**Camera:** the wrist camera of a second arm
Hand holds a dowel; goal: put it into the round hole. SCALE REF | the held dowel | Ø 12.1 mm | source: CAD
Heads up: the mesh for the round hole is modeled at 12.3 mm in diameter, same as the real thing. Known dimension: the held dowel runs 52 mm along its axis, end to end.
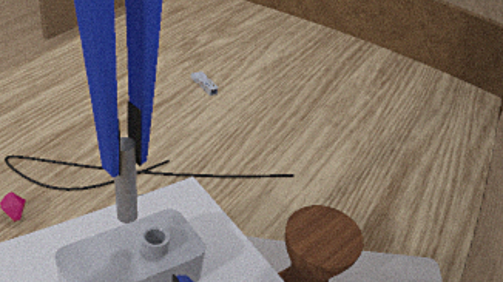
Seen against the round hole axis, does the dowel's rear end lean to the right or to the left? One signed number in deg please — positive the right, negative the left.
-2
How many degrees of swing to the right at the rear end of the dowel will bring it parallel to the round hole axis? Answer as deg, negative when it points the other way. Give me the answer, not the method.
+2
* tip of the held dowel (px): [127, 215]
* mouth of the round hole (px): [155, 235]
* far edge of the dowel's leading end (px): [127, 208]
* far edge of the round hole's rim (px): [155, 228]
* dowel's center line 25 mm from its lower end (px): [125, 183]
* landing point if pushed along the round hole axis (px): [127, 236]
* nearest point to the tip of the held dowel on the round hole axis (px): [156, 215]
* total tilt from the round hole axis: 2°
